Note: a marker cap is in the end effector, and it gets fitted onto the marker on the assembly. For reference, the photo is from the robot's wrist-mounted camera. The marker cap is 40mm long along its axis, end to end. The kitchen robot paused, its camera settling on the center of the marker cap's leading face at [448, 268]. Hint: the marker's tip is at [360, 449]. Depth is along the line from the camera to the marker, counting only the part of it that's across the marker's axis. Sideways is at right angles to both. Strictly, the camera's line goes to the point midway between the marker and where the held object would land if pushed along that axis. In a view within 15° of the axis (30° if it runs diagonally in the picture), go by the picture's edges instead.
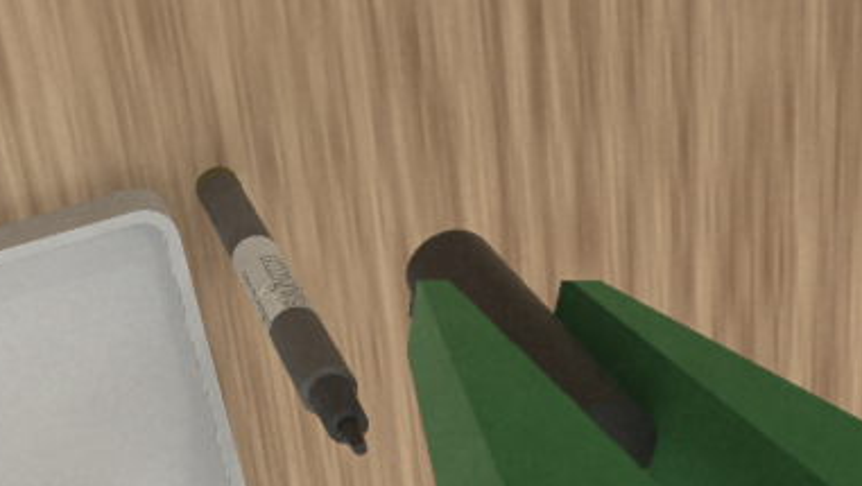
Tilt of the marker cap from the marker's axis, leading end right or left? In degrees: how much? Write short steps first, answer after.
Leading end at [448, 268]
10 mm back along its center line: [480, 306]
If it were straight, that would be at [479, 304]
The difference has a component of 0.0 px left
At about 9.37 px/mm, that's 0.0 / 9.37 = 0.0 mm
Its tail end leans asin(0.0 / 10) = 0° that way
Answer: 0 degrees
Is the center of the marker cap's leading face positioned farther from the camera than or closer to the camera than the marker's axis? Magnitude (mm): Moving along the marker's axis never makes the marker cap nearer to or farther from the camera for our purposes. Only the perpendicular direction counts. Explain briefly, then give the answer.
Leading end at [448, 268], marker at [360, 449]
Gap along the axis ≈ 3.1 mm
Pushed straight on, it lands at [440, 258]
Its miss has a component of 123.7 px closer to the camera
Scale that way ≈ 6.88 px/mm
Offset = 123.7 / 6.88 = 18.0 mm
Answer: Closer, 18.0 mm
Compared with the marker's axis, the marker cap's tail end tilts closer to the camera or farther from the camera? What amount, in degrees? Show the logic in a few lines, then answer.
If it were straight, the marker cap would be seen about 31° from end-on
It's seen about 33° from end-on
Its tail end leans 33 - 31 = 2° farther from the camera, so its leading end points closer to the camera
Answer: Farther, 2 degrees
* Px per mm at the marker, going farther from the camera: 6.6
